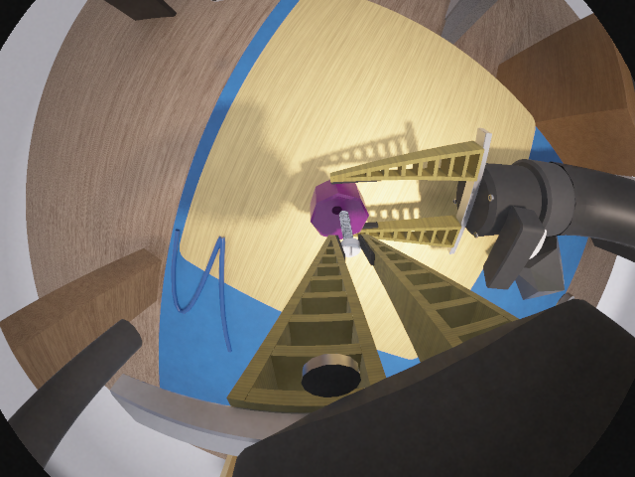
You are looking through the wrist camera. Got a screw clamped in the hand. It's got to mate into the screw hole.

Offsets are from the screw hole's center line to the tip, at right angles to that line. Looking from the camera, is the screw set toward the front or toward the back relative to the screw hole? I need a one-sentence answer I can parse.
It is set toward the back.
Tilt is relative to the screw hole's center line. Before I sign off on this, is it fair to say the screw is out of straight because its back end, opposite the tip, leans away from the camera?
Yes
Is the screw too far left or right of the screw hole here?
right
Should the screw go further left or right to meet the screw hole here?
left
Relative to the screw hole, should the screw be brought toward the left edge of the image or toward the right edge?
It should be brought toward the left edge.
